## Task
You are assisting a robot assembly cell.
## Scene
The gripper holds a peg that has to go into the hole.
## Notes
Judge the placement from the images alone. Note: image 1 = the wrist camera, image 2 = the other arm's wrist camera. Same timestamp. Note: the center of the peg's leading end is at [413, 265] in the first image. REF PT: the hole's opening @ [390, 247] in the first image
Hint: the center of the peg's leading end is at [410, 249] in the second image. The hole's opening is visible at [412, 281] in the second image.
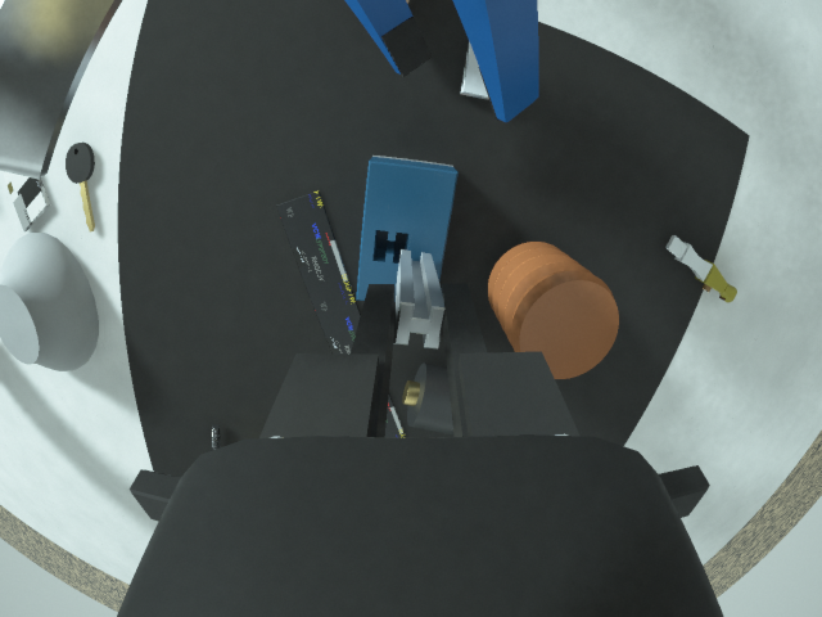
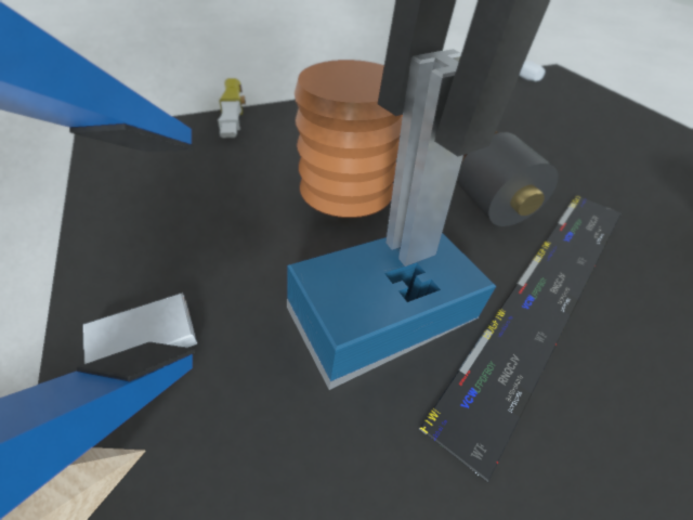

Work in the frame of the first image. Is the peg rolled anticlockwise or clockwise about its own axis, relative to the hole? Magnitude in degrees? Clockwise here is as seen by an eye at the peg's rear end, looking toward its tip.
Clockwise, 1 degree
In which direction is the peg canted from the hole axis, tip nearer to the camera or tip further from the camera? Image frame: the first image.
Further
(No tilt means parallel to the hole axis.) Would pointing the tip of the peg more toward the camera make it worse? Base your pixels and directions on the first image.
No
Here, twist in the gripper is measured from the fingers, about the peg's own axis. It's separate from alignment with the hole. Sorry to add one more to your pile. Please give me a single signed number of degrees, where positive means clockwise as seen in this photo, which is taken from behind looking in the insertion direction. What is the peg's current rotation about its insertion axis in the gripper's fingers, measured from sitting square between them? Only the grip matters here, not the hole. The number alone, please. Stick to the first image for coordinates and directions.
10
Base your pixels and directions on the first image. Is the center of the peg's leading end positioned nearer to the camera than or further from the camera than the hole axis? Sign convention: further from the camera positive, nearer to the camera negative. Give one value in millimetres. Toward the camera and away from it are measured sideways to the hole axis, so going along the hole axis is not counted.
7.1
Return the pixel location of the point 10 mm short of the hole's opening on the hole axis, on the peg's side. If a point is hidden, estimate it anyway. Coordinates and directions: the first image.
[389, 254]
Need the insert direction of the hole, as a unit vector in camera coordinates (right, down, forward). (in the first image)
[-0.01, -0.47, 0.89]
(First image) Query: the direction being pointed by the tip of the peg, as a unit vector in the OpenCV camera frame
[-0.02, -0.37, 0.93]
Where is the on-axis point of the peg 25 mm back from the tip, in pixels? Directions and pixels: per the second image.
[420, 196]
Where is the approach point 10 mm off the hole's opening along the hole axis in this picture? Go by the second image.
[418, 261]
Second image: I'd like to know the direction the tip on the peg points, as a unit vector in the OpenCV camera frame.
[-0.02, 0.68, 0.74]
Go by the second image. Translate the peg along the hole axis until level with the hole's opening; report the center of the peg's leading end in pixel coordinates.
[408, 256]
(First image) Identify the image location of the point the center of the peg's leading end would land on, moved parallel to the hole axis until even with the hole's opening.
[413, 262]
